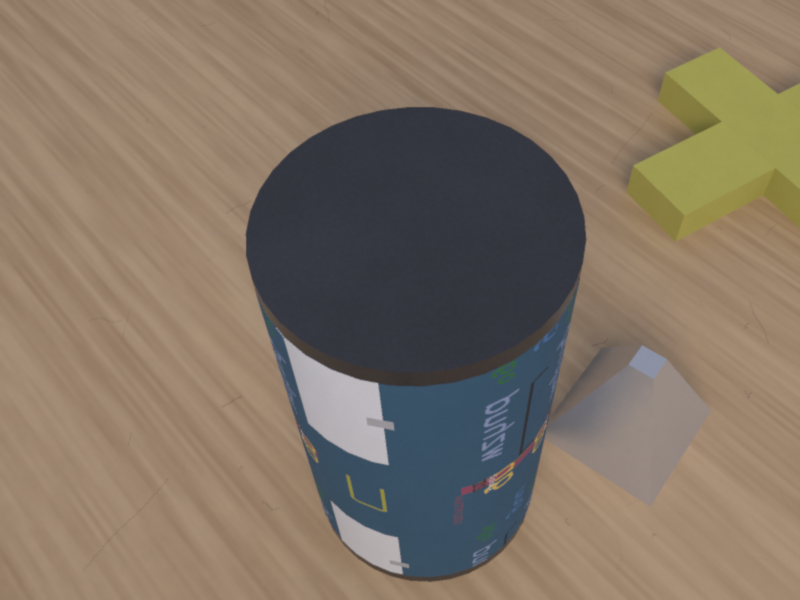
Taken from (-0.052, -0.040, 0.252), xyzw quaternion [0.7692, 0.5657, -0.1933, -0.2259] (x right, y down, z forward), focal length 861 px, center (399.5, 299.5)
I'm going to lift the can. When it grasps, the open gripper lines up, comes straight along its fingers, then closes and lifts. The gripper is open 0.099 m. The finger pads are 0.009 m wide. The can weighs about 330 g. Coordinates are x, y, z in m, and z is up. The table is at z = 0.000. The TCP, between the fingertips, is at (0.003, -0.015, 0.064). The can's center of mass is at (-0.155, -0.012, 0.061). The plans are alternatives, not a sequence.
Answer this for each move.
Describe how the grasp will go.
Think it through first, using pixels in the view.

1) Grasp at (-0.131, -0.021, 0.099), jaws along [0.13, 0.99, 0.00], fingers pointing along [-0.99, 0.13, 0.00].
Open fingertips: (161, 441) and (650, 360)
Their height above the table: 0.099 m
Way in: clear.
The fingers overlap it by 0.008 m from their tips.
They meet a corner or a slope.
That's too steep for friction to hold.
Answer: It slips out as the fingers close.

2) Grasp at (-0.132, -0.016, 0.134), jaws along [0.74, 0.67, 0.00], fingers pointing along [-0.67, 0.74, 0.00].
Open fingertips: (198, 179) and (712, 420)
Their height above the table: 0.134 m
Way in: clear.
Between the pads: nothing. They close 0.007 m to the side of it.
Answer: The fingers miss it, and close on air.
